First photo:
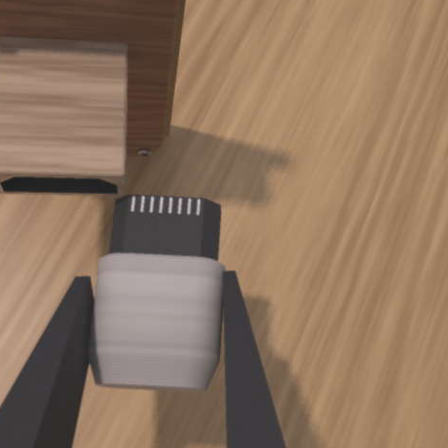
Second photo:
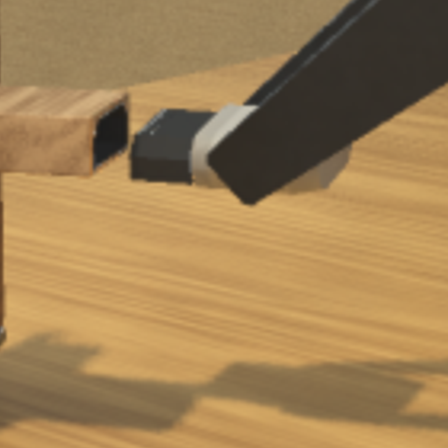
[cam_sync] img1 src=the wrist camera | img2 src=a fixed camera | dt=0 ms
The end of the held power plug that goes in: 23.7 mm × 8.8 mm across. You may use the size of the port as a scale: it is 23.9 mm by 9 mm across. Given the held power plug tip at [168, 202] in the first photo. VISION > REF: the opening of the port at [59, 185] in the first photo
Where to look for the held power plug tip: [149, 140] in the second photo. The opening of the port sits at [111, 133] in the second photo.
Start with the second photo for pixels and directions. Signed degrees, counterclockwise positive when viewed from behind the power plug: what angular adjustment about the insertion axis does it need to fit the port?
-8
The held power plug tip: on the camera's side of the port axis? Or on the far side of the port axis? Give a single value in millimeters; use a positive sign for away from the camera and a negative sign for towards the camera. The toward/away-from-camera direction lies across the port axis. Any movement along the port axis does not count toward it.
24.0
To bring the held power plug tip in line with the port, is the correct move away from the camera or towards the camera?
Towards
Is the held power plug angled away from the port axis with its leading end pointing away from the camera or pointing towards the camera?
Away
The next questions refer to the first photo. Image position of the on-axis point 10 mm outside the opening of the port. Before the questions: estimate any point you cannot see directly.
[57, 230]
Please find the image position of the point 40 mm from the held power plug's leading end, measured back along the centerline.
[151, 385]
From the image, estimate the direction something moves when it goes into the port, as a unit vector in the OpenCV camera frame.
[-0.04, -0.94, 0.33]
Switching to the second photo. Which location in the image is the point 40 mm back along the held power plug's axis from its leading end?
[333, 153]
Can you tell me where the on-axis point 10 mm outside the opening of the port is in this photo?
[159, 136]
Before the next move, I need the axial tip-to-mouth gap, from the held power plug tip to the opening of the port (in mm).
1.2 mm
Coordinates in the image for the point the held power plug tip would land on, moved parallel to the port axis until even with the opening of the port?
[143, 140]
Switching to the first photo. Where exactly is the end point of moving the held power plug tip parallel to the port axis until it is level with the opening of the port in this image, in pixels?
[168, 197]
